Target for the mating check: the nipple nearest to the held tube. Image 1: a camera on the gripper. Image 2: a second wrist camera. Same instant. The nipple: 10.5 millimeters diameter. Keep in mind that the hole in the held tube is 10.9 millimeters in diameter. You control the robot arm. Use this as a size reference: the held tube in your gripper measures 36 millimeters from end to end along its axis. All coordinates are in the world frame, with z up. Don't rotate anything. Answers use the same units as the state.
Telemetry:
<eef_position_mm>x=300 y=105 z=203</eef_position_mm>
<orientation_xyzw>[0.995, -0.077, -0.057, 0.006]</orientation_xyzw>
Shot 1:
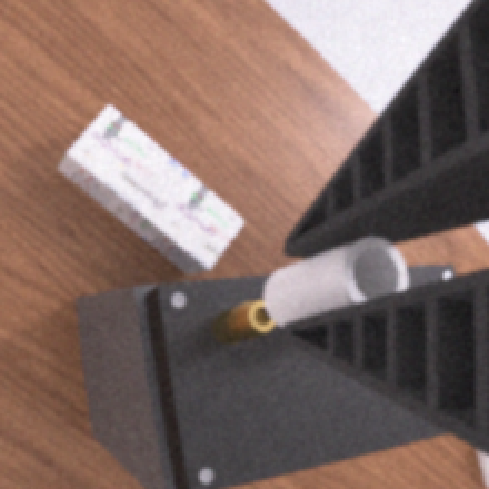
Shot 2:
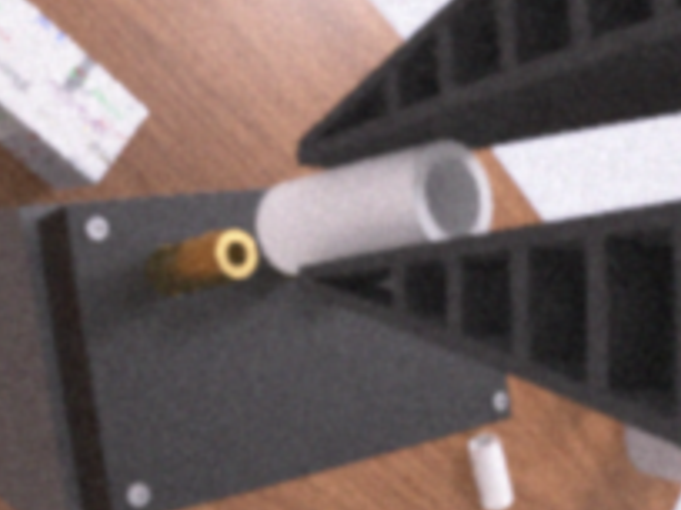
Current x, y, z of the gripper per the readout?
x=300 y=105 z=203
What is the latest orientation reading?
[0.995, -0.077, -0.057, 0.006]
